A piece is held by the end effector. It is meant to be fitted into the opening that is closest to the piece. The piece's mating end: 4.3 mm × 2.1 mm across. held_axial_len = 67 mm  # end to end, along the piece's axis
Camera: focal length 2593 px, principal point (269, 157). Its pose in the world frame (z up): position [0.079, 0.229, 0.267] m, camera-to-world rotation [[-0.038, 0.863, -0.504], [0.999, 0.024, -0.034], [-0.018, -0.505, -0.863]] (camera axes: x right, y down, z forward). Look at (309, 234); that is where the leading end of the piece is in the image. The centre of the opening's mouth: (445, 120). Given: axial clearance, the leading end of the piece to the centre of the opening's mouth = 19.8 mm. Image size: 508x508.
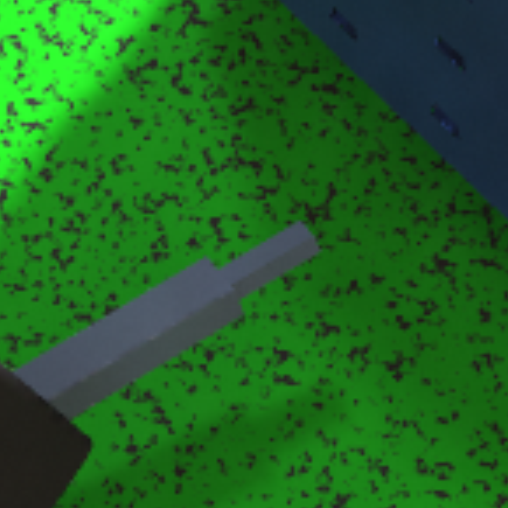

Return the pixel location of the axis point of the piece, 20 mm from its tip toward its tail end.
(153, 328)

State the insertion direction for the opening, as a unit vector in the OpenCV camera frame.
[0.76, -0.57, 0.32]

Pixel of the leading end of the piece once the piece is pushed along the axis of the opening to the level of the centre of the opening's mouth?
(442, 132)

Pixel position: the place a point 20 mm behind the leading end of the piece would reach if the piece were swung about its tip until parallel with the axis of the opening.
(169, 342)

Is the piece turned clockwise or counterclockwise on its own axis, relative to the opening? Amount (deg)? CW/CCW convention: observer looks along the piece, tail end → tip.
Unclear from this view: somewhere between 16 deg counterclockwise and 58 deg counterclockwise. A closer look or another angle would help.

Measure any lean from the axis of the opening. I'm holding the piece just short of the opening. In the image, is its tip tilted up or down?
Down

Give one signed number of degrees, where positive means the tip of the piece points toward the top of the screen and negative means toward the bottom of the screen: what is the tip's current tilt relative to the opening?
-6

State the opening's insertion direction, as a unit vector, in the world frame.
[-0.68, 0.73, 0.00]

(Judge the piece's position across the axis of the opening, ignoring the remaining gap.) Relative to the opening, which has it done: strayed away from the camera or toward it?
away

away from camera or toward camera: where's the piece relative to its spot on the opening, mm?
away from camera, 3 mm

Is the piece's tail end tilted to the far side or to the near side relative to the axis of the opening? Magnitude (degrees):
8 deg to the far side

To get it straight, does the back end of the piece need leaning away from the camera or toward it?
Toward the camera

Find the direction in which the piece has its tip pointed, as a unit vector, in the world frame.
[-0.55, 0.83, 0.08]

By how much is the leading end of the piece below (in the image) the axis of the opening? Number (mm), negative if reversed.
1

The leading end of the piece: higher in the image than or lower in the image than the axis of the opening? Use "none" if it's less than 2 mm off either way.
none

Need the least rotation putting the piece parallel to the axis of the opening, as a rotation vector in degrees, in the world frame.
[-4, -3, 9]
